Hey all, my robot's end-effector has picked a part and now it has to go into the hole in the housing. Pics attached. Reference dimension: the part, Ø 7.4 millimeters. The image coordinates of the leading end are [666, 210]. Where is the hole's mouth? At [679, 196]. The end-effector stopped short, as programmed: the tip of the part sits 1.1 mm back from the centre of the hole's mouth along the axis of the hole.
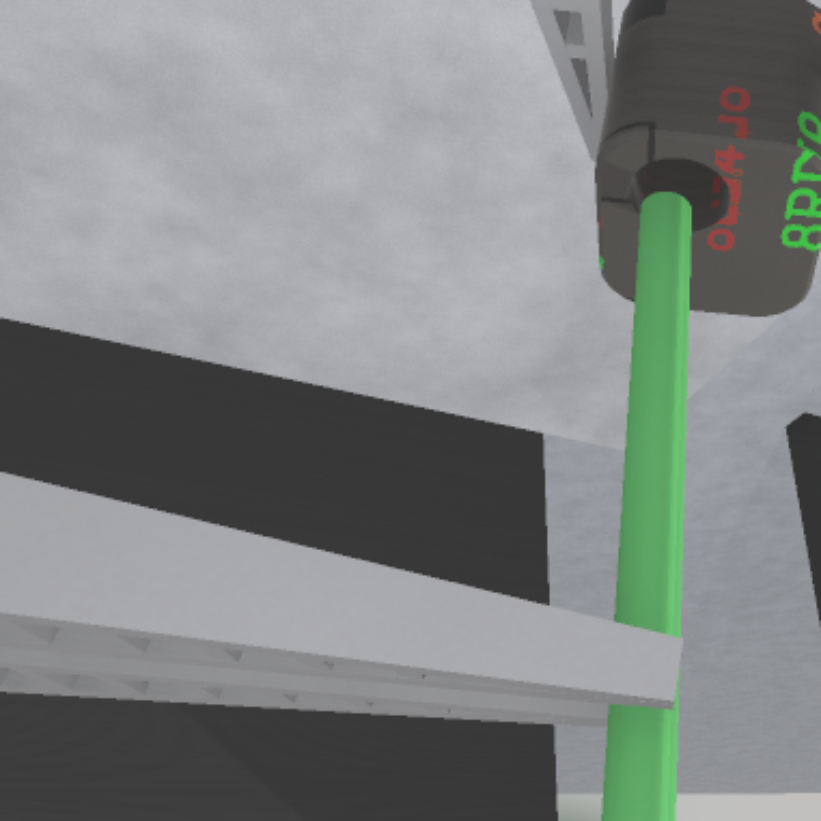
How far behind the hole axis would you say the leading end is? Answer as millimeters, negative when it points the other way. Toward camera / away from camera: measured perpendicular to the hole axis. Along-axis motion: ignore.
2
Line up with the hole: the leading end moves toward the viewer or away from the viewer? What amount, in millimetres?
toward, 2 mm
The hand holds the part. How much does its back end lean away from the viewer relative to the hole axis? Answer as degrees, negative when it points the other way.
-2
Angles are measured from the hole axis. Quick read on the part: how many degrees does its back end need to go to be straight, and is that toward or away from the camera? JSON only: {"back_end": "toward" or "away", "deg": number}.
{"back_end": "away", "deg": 2}
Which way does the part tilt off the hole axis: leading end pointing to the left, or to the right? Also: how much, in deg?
left, 3°
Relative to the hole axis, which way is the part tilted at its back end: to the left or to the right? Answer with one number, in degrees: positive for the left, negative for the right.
-3
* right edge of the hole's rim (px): [730, 203]
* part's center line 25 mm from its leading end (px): [660, 347]
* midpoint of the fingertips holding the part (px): [676, 687]
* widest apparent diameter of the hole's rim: 103 px
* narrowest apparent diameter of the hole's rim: 73 px
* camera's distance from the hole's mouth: 14.7 cm
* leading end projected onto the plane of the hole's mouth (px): [667, 205]
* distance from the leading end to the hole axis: 3 mm
